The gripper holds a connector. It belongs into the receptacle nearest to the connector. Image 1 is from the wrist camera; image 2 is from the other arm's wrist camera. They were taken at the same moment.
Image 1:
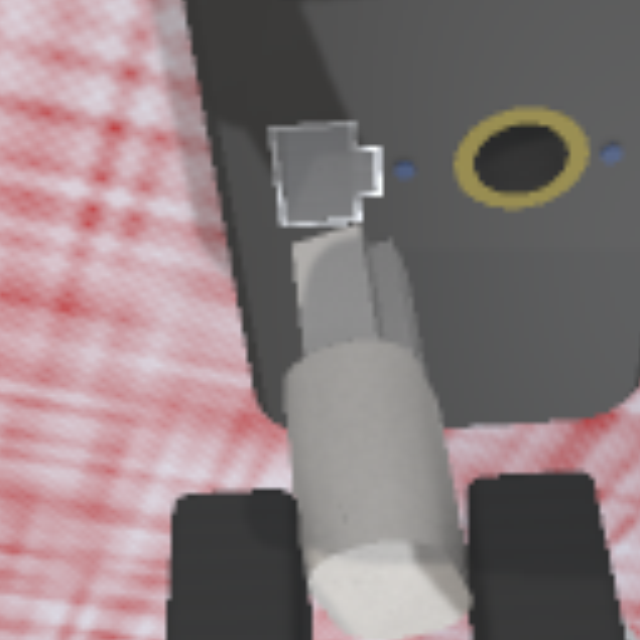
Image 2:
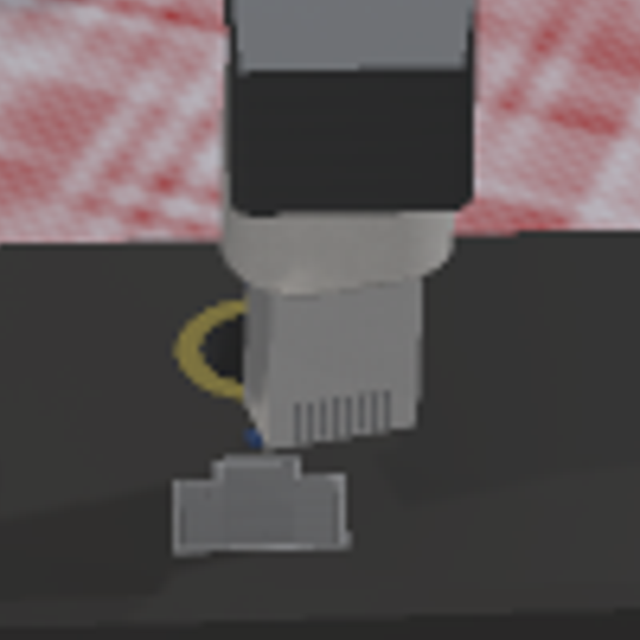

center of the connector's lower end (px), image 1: [344, 270]
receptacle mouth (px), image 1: [316, 176]
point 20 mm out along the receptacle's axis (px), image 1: [323, 331]
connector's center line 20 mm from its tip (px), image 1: [369, 442]
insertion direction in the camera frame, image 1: [0.00, -0.74, 0.67]
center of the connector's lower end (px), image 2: [329, 414]
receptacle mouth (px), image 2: [259, 513]
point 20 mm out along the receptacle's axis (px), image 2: [256, 304]
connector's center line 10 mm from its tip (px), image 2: [333, 304]
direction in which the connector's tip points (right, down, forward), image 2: [-0.05, 0.90, 0.44]
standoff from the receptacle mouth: 8 mm
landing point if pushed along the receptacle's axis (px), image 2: [329, 493]
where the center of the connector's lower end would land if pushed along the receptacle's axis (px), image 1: [341, 214]

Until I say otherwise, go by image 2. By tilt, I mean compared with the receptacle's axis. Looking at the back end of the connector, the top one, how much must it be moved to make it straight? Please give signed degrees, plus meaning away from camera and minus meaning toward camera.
-4°

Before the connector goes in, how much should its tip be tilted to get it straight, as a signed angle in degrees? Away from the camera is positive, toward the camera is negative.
+4°

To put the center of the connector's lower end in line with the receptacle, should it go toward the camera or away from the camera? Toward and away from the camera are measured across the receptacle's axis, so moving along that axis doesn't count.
toward

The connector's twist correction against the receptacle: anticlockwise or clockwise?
The twist correction is clockwise.

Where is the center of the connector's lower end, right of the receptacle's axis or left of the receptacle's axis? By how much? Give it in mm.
right, 5 mm

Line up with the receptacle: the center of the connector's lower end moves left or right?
left

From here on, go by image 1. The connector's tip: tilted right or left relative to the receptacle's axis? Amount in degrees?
left, 4°

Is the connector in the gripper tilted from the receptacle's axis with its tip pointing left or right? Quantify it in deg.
left, 4°
